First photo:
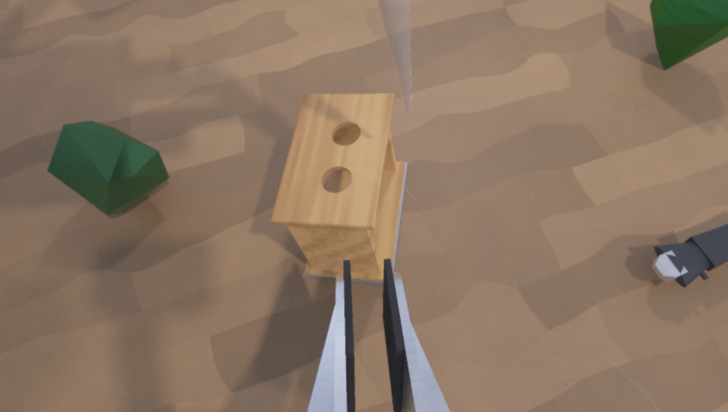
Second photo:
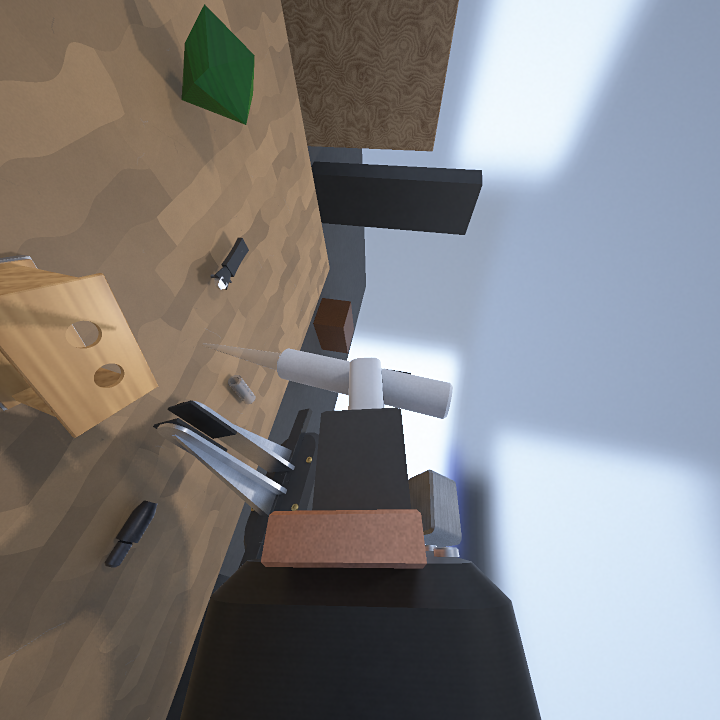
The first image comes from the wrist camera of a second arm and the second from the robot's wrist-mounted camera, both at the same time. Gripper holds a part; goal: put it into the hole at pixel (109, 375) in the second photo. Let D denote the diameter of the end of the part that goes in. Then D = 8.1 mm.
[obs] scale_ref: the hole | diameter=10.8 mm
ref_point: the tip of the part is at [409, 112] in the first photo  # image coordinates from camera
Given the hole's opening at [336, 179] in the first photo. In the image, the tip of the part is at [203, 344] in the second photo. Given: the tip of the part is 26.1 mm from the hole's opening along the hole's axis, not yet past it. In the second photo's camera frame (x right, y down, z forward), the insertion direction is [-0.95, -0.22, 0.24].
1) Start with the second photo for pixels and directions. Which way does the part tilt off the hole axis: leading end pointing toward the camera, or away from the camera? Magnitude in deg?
Away, 2°

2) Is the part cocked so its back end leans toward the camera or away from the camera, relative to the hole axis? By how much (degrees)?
Toward, 2°
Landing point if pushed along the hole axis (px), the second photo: [161, 333]
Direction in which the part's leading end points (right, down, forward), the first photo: [0.17, 0.54, 0.82]

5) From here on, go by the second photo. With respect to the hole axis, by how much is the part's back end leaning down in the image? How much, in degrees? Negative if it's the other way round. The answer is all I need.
-1

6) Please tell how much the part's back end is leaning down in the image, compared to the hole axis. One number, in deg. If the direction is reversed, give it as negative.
-1

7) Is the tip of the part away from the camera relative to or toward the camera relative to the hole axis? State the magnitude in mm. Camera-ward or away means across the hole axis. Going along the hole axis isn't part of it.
Away, 12 mm

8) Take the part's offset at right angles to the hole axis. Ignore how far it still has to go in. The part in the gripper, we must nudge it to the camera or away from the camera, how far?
To the camera, 12 mm.
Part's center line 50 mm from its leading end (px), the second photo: [296, 366]
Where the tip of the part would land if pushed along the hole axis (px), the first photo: [416, 163]
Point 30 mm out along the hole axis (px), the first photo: [315, 122]
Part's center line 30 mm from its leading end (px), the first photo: [397, 26]
